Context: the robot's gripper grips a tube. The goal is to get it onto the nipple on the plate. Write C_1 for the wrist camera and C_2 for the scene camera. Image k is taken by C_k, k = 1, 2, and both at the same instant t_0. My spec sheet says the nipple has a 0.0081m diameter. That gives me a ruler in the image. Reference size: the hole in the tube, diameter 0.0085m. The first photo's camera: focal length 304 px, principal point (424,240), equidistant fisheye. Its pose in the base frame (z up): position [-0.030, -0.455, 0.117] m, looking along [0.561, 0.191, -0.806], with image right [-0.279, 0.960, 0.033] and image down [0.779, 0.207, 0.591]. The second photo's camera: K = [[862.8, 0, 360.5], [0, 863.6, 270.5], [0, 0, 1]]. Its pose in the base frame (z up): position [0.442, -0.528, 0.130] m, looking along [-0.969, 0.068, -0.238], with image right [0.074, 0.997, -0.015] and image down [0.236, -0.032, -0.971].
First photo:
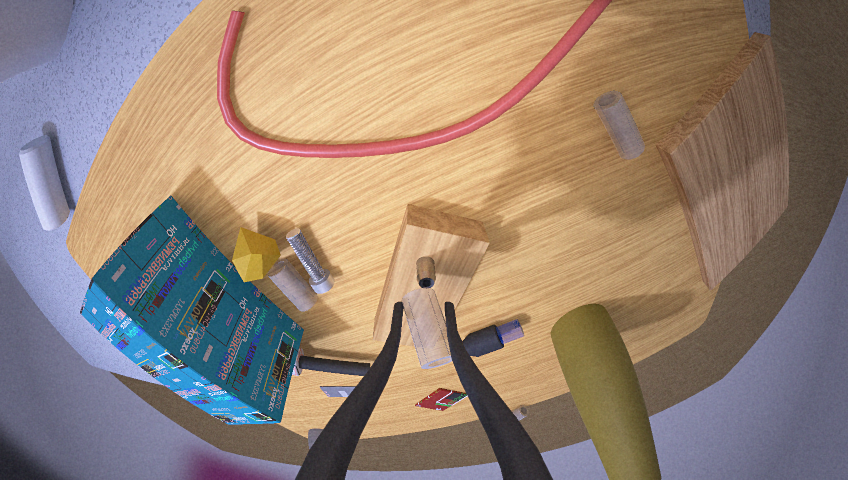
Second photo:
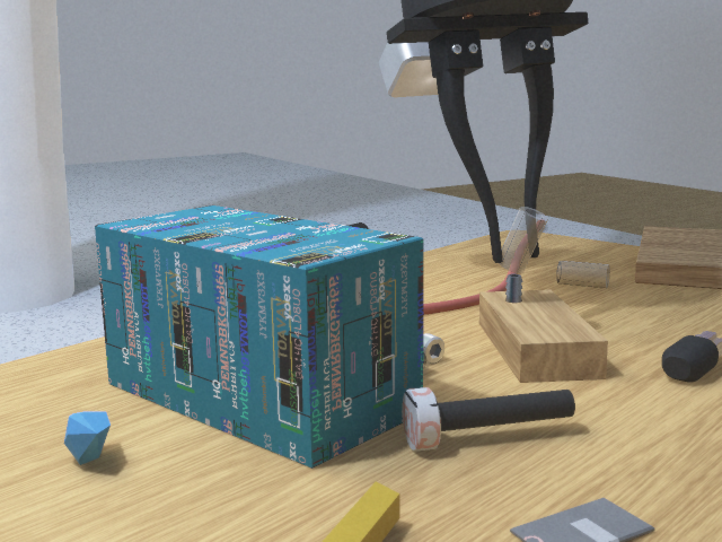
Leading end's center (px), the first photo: (418,296)
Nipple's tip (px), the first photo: (426,283)
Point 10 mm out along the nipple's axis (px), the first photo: (427,301)
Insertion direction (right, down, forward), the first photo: [-0.03, -0.59, 0.81]
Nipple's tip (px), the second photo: (514,275)
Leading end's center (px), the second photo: (510,266)
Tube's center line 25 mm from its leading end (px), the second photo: (531,219)
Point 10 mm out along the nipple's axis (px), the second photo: (514,255)
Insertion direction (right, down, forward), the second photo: [0.01, 0.97, 0.24]
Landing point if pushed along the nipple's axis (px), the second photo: (509,277)
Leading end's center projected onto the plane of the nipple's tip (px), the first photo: (417,286)
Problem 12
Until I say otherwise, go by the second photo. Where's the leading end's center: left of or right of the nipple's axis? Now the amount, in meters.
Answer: Left, 0.002 m
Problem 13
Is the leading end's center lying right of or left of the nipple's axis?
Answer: Left
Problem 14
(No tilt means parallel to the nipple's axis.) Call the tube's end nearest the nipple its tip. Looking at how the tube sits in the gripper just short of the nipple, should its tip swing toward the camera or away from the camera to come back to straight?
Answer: Its tip should swing 7° toward the camera.
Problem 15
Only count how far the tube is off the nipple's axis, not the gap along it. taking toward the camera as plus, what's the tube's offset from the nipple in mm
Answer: +3 mm
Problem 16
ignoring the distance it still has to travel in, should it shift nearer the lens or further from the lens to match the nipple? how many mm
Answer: further from the lens, 3 mm
